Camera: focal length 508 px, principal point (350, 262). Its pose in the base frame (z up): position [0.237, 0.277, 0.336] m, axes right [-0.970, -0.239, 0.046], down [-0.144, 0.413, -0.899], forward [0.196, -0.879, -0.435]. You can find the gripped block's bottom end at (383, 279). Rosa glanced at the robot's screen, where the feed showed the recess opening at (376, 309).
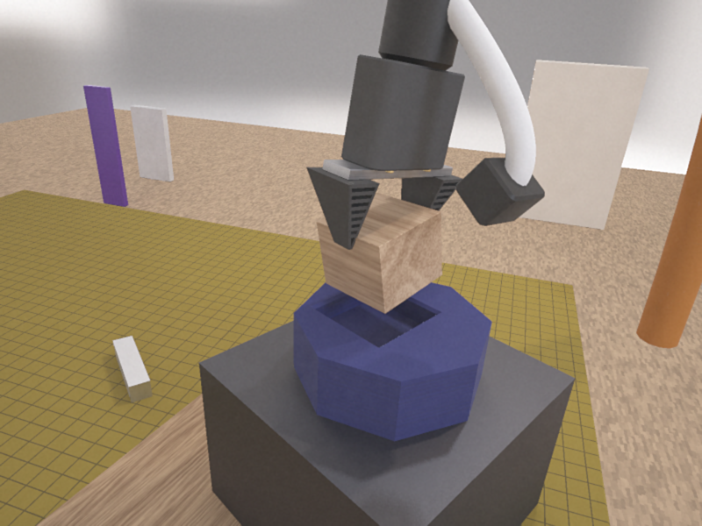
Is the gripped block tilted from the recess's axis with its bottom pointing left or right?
right
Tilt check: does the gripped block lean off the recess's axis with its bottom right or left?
right
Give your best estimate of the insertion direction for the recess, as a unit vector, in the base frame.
[0.00, 0.00, -1.00]
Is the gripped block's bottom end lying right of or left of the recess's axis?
right
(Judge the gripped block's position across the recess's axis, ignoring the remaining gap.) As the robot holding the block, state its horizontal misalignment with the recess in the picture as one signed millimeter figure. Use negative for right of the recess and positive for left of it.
-3.2 mm
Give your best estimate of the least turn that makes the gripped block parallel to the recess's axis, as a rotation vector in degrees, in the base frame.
[7, -7, 0]
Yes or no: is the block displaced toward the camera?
No
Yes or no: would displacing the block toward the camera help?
Yes
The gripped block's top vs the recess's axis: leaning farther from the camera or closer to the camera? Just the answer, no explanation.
closer
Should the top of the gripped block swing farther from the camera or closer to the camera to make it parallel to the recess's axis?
farther
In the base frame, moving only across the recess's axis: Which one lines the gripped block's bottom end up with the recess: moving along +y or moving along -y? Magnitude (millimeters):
+y, 12.0 mm
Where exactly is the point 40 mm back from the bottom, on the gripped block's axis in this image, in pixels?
(378, 225)
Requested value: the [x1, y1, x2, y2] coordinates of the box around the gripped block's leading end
[325, 250, 442, 313]
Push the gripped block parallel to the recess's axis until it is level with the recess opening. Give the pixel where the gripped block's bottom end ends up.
(381, 300)
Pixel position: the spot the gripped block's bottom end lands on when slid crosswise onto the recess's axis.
(377, 287)
